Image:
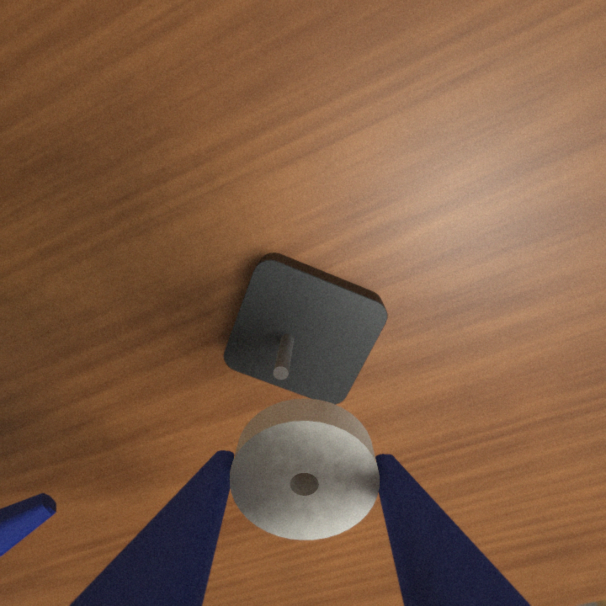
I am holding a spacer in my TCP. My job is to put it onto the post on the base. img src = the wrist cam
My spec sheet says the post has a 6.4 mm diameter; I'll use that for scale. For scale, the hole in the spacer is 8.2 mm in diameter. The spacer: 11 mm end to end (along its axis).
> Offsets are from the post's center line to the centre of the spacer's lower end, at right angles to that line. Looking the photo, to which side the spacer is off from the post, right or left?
Right

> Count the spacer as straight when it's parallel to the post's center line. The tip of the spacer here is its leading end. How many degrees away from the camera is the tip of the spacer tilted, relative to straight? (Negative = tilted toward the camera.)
2°

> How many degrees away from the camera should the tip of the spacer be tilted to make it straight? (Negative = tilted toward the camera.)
-2°

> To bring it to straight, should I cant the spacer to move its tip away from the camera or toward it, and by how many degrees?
Tip toward the camera, 2°

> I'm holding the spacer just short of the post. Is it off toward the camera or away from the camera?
It's off away from the camera.
